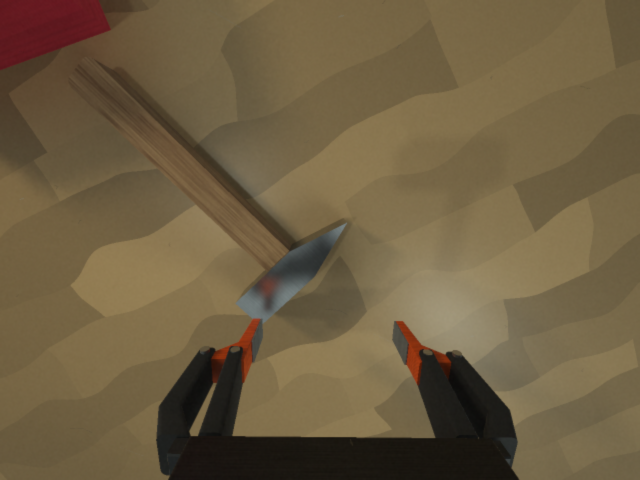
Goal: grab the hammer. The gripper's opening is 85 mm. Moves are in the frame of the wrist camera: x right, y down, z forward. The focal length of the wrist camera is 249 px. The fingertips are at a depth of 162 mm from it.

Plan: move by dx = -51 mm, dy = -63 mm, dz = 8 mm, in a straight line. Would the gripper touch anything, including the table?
Yes

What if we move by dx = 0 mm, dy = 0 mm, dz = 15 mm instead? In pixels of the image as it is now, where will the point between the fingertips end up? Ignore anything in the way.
(327, 321)

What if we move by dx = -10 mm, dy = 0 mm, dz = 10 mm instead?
(313, 323)
